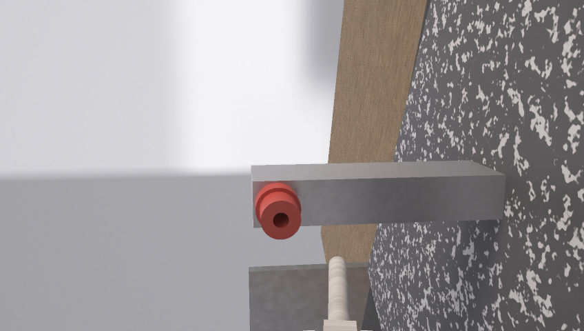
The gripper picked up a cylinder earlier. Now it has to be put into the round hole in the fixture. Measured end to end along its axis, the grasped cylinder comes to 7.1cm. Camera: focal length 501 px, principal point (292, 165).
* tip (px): (337, 264)
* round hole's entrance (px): (281, 220)
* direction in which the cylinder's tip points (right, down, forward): [0.08, -0.24, 0.97]
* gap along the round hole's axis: 41.8 mm
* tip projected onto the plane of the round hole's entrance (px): (321, 230)
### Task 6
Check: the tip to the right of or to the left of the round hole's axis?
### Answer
right
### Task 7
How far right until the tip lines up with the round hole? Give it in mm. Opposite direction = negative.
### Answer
-16.3
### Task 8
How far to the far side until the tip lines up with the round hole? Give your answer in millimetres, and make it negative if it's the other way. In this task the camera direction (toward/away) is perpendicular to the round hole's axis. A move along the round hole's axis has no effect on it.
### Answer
-11.6
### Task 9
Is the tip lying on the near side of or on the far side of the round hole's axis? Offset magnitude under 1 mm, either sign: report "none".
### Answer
far side
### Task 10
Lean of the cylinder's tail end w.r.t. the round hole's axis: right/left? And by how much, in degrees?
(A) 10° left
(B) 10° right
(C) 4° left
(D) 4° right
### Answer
A
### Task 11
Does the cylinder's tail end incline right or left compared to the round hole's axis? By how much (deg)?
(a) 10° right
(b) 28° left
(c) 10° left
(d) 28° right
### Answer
c
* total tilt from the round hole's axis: 10°
